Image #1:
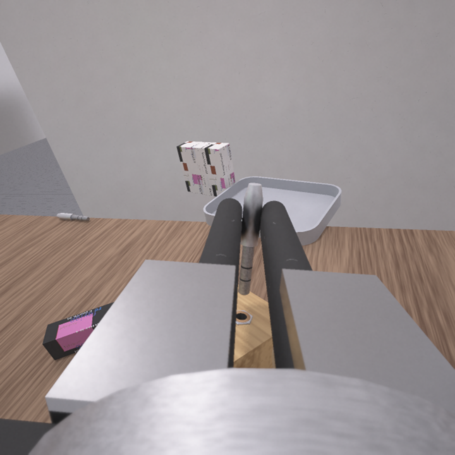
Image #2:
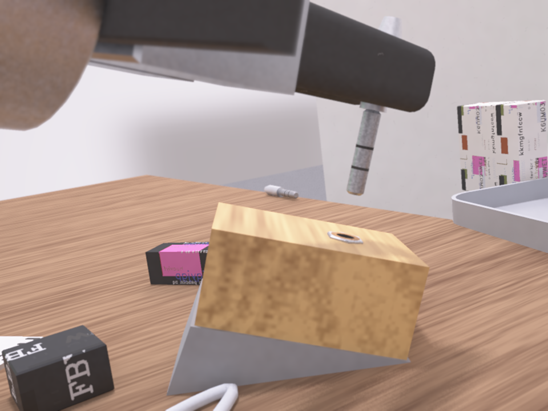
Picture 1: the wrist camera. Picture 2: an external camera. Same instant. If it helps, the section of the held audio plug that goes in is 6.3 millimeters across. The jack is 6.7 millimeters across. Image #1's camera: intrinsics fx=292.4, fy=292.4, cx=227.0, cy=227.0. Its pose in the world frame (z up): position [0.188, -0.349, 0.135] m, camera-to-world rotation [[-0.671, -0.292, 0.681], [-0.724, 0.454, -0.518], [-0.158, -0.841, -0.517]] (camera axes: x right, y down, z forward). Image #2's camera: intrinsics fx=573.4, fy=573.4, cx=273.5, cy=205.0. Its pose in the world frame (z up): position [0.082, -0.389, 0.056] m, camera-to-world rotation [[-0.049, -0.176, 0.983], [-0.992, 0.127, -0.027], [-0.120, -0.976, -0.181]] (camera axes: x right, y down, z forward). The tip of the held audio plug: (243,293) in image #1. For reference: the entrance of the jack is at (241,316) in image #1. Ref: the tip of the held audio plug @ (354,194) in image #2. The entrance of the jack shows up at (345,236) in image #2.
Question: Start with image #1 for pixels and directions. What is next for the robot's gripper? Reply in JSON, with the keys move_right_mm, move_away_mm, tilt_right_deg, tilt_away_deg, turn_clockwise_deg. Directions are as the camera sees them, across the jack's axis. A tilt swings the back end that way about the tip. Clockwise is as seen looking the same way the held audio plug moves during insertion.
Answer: {"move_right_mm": 0.0, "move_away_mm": 0.1, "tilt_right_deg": 0, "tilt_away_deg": 0, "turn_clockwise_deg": 0}
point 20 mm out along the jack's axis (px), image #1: (244,286)
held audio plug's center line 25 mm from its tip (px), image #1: (248,252)
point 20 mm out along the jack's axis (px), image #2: (357,182)
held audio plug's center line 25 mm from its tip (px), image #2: (369,124)
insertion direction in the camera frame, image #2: [-0.19, 0.97, 0.16]
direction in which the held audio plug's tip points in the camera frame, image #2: [-0.19, 0.97, 0.16]
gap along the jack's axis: 15.5 mm
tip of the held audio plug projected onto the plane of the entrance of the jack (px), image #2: (345,236)
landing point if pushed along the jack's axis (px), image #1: (241,316)
